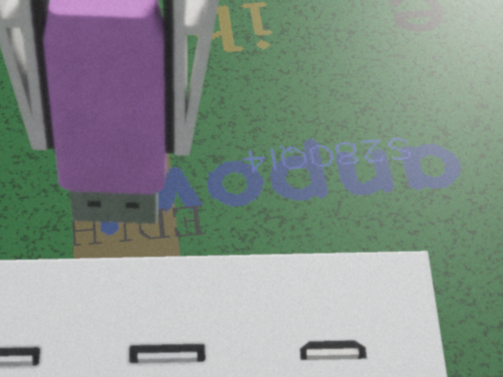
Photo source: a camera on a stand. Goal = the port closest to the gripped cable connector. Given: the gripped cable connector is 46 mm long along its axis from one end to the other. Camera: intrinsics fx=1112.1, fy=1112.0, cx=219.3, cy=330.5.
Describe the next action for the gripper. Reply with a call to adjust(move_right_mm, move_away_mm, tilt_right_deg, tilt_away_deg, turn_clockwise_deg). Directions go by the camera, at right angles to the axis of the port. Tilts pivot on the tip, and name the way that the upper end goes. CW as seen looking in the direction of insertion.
adjust(7.1, -5.8, -3, -8, -3)
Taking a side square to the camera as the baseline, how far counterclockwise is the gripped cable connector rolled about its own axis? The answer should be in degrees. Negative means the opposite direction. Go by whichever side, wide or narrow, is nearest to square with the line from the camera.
-7
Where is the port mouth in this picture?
[167, 353]
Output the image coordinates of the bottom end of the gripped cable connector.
[115, 215]
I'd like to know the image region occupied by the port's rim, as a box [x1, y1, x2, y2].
[128, 343, 205, 363]
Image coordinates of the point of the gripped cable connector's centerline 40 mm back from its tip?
[104, 32]
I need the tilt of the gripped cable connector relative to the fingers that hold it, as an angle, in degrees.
0°
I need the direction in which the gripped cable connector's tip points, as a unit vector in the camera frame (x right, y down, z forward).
[-0.03, 0.67, 0.74]
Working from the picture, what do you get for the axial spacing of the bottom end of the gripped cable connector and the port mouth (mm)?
41.1 mm
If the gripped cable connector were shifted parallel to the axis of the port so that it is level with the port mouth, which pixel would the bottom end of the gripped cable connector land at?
[132, 335]
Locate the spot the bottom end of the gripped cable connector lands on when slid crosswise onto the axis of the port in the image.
[155, 235]
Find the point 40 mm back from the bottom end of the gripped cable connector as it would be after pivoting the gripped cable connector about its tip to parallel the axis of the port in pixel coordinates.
[92, 55]
